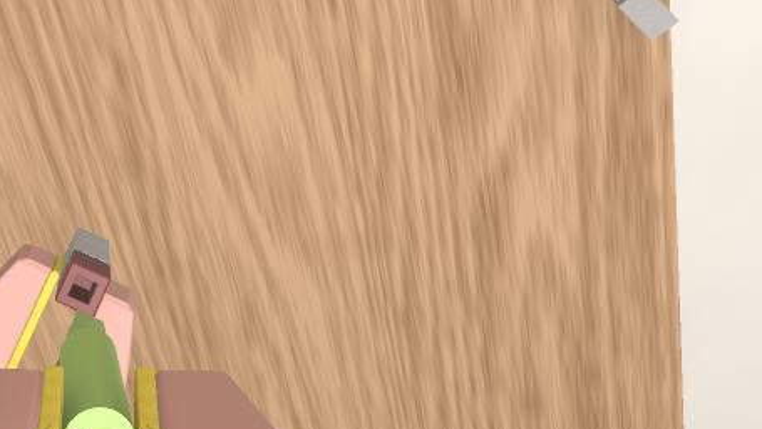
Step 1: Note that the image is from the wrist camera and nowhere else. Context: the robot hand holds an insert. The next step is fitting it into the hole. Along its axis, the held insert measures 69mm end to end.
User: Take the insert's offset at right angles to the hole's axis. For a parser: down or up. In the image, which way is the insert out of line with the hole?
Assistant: up

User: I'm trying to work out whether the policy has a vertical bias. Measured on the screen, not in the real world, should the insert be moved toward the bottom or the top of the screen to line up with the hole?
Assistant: Bottom

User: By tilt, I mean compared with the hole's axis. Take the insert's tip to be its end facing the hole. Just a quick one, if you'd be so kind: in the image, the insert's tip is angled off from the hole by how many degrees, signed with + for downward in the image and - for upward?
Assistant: -2°

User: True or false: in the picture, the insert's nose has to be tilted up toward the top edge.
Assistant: False

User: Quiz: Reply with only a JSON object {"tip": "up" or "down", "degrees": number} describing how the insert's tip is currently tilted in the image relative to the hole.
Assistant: {"tip": "up", "degrees": 2}

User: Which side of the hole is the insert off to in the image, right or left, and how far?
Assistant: Right, 1.3 mm

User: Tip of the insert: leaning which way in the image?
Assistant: Left
